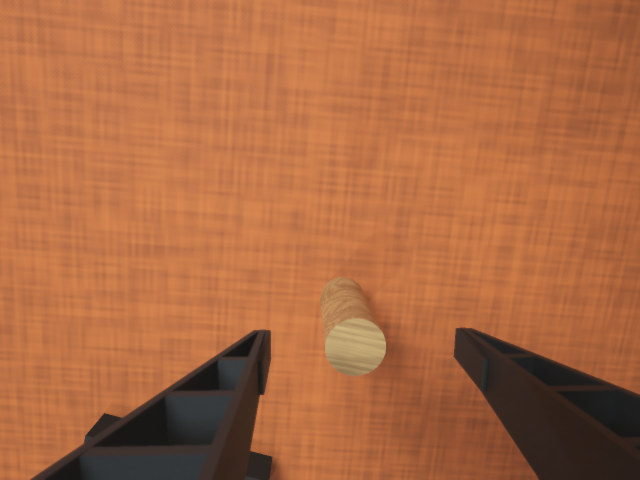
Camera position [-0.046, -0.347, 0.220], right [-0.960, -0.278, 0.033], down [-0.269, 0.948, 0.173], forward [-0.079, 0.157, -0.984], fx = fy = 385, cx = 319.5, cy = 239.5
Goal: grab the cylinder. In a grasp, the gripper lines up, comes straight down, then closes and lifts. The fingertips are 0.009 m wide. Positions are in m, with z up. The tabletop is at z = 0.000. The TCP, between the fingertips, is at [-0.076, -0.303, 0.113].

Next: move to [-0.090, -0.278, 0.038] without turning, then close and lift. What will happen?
It's held firmly, and lifts cleanly.
